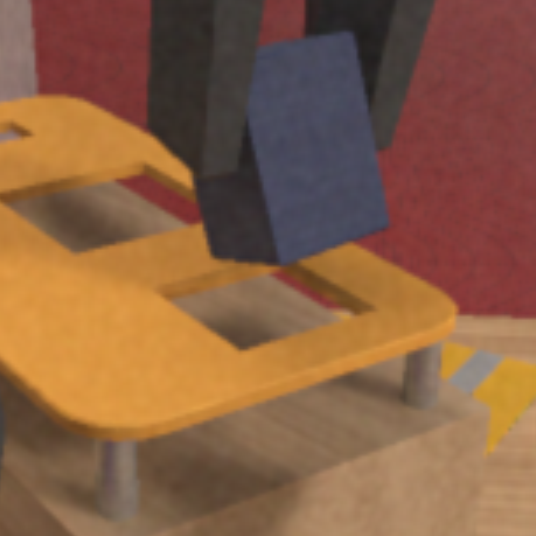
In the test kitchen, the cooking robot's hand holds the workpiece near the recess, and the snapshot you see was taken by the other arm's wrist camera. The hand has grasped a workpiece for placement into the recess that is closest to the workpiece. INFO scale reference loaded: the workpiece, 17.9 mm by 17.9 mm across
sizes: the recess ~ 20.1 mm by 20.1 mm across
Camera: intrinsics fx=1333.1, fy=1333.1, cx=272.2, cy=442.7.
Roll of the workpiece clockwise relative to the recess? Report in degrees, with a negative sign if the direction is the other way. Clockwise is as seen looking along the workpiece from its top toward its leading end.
1

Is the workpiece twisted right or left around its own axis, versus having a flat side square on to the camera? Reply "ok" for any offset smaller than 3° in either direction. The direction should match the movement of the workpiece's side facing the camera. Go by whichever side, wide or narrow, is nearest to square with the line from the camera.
Right

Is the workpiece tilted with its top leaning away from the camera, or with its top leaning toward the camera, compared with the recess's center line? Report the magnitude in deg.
Away, 12°

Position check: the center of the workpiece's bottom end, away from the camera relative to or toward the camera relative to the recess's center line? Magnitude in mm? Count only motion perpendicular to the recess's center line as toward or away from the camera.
Away, 4.6 mm

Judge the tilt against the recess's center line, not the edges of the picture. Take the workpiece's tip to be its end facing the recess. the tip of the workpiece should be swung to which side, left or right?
left

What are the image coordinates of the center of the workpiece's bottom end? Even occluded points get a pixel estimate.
[299, 244]

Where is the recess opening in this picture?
[262, 298]

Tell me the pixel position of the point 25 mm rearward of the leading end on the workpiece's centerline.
[258, 57]

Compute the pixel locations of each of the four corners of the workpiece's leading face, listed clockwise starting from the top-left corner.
[215, 259], [314, 225], [386, 229], [282, 267]

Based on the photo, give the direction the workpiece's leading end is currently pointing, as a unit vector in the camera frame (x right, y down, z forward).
[0.22, 0.92, 0.33]

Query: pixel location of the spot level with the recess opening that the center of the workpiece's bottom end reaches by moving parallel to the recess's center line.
[298, 285]
